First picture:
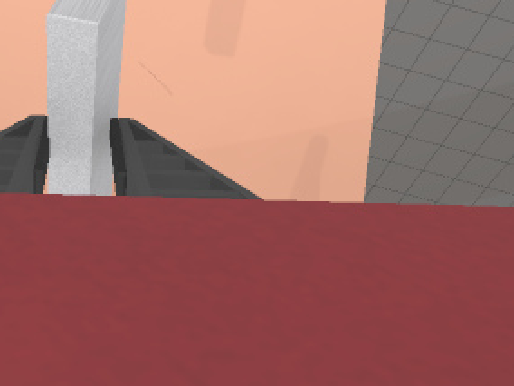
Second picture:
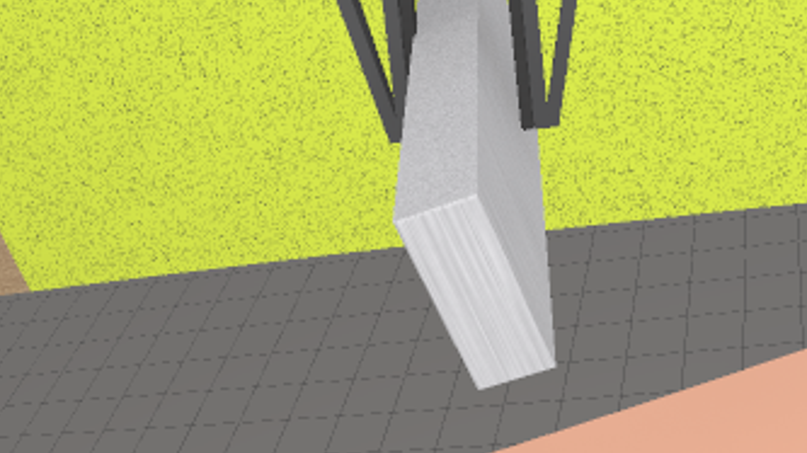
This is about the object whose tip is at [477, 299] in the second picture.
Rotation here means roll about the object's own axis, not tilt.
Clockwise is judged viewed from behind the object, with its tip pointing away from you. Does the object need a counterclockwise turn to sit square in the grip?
Yes
